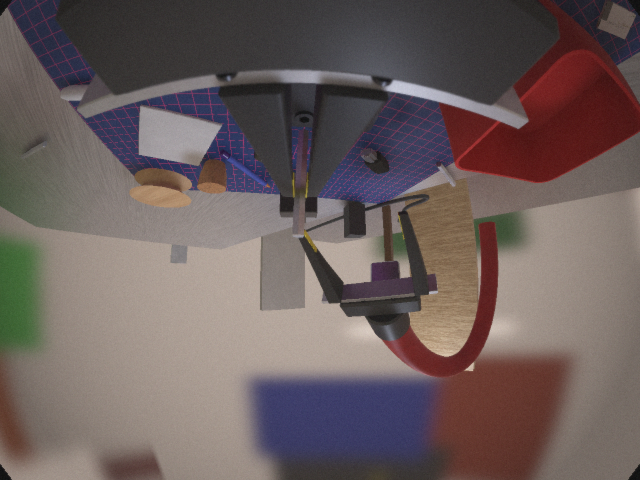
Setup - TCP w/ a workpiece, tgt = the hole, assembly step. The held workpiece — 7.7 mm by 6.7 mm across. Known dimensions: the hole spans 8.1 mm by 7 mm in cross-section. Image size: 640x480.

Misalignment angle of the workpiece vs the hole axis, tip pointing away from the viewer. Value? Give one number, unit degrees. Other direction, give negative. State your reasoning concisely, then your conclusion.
If it were straight, the workpiece would be seen about 55° from end-on
It's seen about 53° from end-on
Its tail end leans 55 - 53 = 2° toward the viewer, so its tip points away from the viewer
So: 2

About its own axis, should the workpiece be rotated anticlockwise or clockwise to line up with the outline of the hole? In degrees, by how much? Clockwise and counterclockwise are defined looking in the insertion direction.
Can't tell exactly from this view: probably between 19 deg clockwise and 17 deg anticlockwise. I'd look again from closer, or from another side.
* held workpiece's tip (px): (303, 131)
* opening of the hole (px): (304, 119)
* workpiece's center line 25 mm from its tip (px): (301, 162)
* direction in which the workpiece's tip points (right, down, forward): [0.02, -0.98, 0.20]

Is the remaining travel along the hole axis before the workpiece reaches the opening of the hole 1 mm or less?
no
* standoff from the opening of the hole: 9.9 mm
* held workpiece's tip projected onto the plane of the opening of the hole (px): (304, 120)
